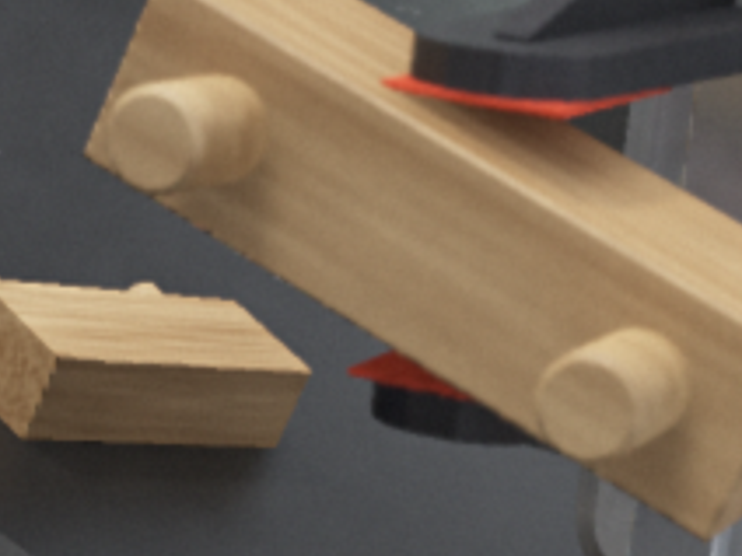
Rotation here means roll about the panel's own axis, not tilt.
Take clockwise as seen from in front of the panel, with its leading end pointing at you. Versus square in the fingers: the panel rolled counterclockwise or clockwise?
clockwise
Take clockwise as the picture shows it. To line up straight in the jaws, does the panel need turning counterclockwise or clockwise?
counterclockwise
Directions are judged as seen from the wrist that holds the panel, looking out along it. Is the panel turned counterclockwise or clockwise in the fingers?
counterclockwise
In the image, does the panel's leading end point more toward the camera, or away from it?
toward
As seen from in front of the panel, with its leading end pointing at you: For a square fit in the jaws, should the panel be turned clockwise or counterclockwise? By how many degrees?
20° counterclockwise
